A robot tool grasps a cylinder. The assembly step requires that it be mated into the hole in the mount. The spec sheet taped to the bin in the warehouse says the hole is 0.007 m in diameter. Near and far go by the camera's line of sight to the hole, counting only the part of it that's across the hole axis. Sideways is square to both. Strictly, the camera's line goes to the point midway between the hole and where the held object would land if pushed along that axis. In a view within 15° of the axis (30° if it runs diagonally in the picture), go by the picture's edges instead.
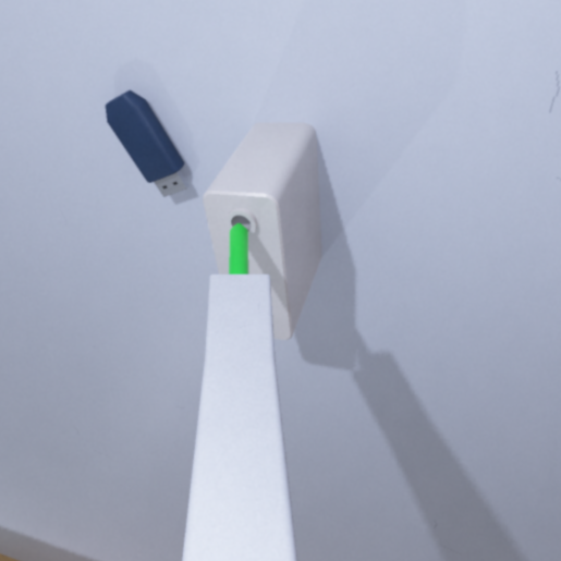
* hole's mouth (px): [241, 224]
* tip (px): [238, 225]
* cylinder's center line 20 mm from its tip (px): [238, 268]
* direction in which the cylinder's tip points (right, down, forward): [0.00, -0.75, 0.66]
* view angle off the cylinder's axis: 40°
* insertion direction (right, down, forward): [0.33, -0.67, 0.66]

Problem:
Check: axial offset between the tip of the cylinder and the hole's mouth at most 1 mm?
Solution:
yes
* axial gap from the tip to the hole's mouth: 0.4 mm
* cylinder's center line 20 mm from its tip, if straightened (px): [216, 263]
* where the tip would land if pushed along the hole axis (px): [239, 224]

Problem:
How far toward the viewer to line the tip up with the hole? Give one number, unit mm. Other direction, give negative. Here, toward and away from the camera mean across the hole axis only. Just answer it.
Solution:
0.5

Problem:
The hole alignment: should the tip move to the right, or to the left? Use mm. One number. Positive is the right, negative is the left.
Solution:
0.4

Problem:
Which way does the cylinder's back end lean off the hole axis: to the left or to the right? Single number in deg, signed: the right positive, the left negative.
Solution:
19

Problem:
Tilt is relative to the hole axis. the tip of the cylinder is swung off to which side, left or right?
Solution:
left
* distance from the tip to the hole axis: 0.6 mm
